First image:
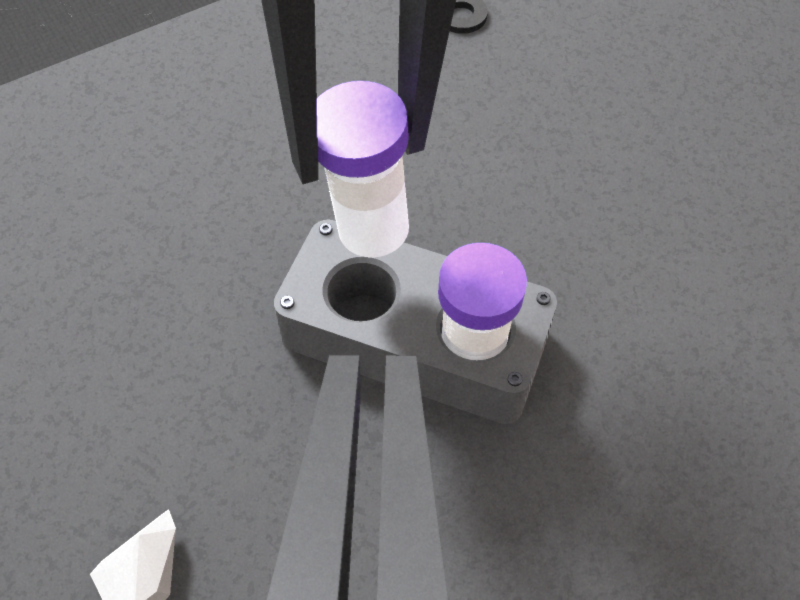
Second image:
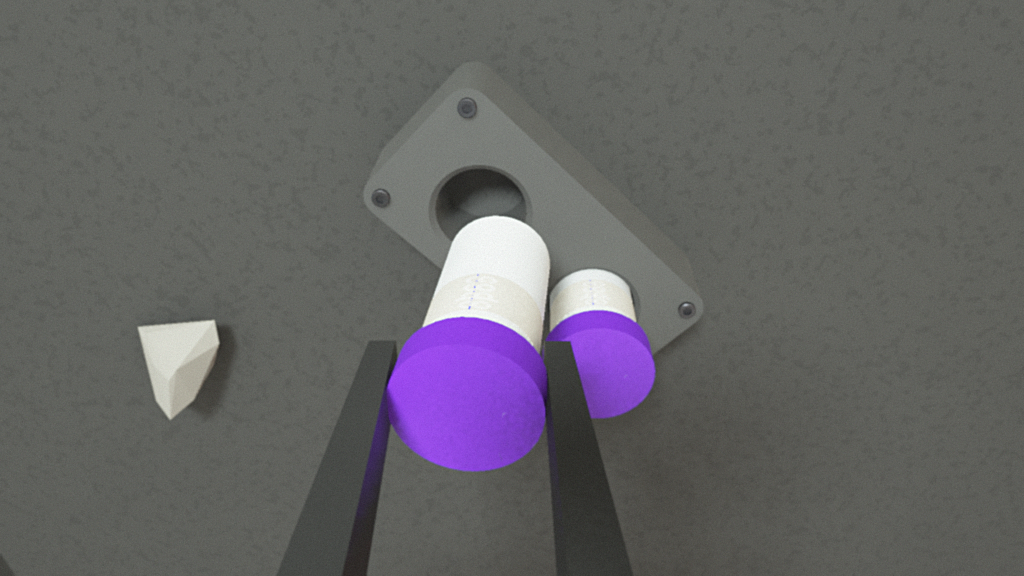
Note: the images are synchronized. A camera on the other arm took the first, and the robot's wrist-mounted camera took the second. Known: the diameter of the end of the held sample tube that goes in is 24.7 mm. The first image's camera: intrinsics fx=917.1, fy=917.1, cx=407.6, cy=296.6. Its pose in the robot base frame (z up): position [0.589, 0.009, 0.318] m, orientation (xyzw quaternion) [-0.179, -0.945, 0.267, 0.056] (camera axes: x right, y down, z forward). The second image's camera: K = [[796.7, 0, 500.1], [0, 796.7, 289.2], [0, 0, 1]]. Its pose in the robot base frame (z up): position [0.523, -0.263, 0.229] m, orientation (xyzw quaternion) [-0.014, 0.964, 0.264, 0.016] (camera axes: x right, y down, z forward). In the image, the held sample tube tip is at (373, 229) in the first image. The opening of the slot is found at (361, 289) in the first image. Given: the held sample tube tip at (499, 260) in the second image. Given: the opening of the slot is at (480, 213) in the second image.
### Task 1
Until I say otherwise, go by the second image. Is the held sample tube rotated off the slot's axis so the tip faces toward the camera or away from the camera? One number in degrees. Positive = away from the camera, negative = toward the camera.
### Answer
-1

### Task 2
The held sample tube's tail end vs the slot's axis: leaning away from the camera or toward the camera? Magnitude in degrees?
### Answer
away, 1°

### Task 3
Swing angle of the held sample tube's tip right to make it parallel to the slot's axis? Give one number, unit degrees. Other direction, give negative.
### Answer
-4

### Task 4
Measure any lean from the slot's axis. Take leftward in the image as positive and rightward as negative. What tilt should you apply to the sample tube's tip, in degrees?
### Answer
4°

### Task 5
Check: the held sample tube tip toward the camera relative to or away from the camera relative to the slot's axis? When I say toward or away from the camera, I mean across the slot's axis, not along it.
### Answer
toward
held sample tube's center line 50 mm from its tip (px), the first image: (359, 136)
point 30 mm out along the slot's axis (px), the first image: (358, 243)
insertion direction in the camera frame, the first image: [-0.01, 0.53, 0.85]
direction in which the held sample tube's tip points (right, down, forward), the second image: [0.11, -0.51, 0.85]
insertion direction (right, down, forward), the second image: [0.04, -0.51, 0.86]
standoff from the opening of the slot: 31.6 mm
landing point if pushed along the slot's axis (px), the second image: (504, 206)
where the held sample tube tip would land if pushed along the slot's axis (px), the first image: (375, 278)

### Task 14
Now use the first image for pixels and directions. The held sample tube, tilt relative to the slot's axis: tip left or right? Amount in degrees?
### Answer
right, 4°

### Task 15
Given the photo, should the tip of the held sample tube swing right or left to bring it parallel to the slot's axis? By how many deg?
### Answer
left, 4°
